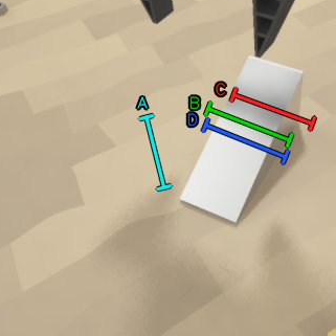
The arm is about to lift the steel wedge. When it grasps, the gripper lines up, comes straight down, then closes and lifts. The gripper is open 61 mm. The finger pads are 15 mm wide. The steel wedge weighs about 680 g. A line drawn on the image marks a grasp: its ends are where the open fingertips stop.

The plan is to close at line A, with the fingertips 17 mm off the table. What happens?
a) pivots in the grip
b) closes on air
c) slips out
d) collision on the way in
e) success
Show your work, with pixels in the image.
Open fingertips: (146, 117) and (164, 187)
Way in: clear.
Between the pads: nothing. They close 14 mm short of it.
Answer: b
